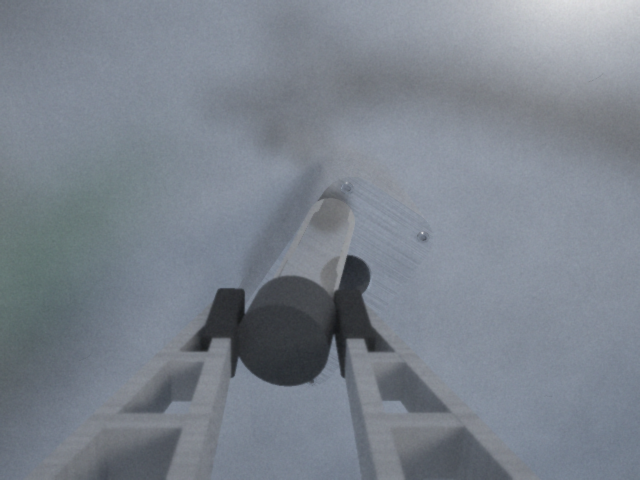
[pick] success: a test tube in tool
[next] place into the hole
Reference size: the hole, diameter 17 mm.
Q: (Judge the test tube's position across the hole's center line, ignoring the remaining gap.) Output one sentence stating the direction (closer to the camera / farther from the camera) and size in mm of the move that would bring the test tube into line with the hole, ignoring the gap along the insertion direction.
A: Move it 23.3 mm farther from the camera.
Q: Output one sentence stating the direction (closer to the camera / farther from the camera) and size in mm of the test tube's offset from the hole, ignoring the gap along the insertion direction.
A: The test tube is 23.3 mm closer to the camera.
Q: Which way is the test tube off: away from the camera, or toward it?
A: toward
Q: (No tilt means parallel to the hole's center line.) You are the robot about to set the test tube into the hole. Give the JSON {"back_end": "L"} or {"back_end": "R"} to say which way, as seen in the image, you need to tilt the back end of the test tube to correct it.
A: {"back_end": "R"}
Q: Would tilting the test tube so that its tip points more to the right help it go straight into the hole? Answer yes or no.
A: no
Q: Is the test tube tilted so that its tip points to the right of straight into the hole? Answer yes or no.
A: yes
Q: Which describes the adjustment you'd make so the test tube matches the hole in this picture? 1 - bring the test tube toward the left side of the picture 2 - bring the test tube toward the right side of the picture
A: 2
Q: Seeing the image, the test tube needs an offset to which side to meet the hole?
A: The right
